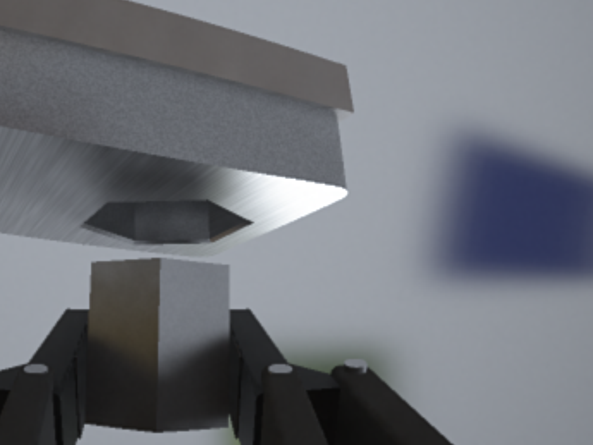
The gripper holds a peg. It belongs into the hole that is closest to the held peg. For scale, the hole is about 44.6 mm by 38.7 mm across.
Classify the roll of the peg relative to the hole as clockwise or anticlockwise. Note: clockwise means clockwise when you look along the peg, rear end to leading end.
Anticlockwise
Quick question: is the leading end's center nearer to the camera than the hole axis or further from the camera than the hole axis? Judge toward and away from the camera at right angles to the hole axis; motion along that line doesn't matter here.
Further
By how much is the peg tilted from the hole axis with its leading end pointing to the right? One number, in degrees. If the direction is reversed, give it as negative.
0.9
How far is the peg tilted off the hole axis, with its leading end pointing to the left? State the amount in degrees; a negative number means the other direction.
-0.9
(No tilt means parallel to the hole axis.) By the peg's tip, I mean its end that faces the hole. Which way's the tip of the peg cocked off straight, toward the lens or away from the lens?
Toward
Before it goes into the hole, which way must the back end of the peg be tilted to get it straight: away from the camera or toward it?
The back end must be tilted 3.3° toward the camera.
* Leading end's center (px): (160, 269)
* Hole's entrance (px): (165, 225)
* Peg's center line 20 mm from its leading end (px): (158, 345)
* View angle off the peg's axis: 81.7°
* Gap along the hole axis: 11 mm
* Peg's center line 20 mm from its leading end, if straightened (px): (159, 345)
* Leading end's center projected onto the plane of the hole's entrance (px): (160, 228)
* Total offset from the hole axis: 3 mm
